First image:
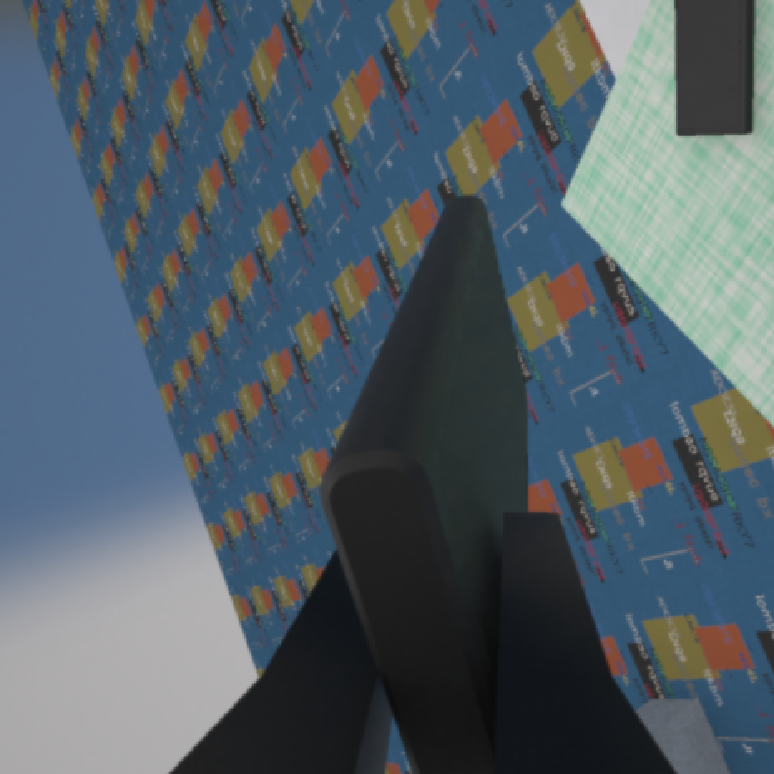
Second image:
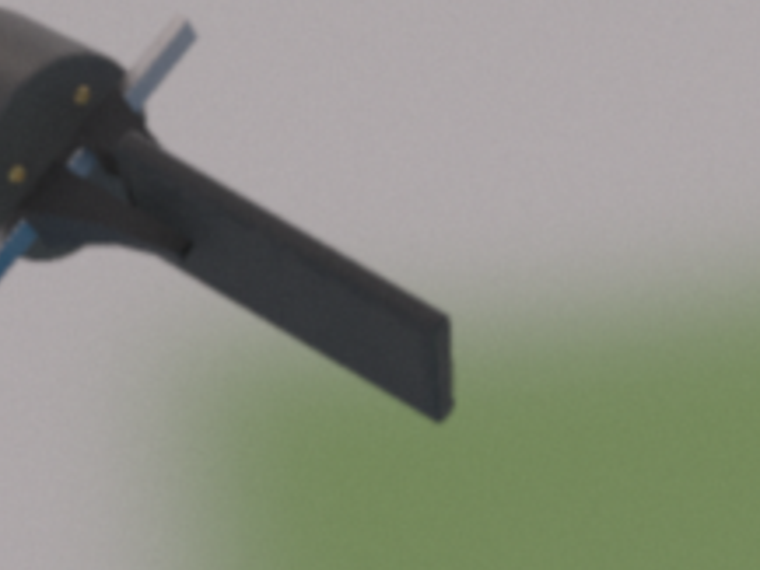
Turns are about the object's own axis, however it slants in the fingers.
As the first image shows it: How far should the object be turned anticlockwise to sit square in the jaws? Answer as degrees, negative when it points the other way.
-12
